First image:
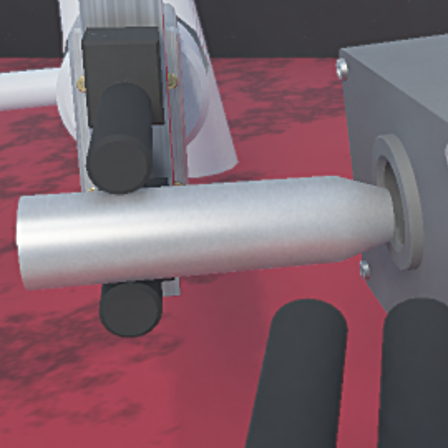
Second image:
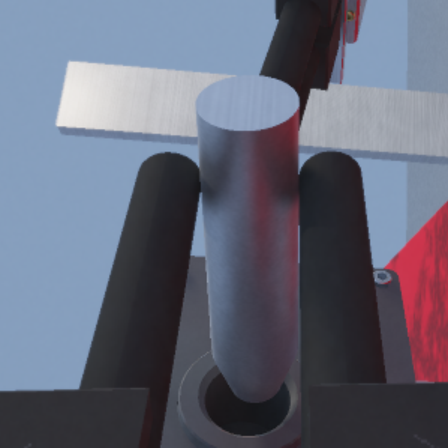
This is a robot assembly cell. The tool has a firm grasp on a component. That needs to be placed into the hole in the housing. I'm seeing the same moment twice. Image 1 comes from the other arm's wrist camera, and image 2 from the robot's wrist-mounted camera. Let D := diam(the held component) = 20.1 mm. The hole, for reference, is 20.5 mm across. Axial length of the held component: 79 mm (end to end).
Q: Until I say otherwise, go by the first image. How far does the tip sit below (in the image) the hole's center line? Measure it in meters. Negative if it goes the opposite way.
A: 0.0025

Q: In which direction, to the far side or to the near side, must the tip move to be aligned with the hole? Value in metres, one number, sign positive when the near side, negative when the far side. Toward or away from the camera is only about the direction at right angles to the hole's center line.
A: -0.0020

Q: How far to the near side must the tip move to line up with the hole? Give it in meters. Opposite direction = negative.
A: -0.0020

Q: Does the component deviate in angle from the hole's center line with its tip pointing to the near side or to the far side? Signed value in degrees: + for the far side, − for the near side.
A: -1

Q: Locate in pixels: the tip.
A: [388, 214]

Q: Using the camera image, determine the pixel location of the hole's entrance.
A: [390, 203]

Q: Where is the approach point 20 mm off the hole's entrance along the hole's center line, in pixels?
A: [307, 219]

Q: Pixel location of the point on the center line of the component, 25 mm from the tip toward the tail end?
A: [280, 223]

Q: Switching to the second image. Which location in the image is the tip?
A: [256, 380]

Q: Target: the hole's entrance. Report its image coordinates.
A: [248, 394]

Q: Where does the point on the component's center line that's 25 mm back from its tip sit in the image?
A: [253, 304]

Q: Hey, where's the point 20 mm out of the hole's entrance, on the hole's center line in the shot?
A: [254, 330]

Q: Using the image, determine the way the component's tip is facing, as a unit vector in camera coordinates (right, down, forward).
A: [-0.02, 0.88, 0.47]

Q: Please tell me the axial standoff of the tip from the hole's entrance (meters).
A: 0.0014 m

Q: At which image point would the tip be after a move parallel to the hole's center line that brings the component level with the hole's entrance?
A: [255, 385]

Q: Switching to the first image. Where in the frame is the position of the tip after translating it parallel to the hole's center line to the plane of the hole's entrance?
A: [393, 213]

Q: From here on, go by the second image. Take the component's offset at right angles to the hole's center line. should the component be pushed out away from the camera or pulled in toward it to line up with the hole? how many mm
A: pulled in toward the camera, 2.8 mm
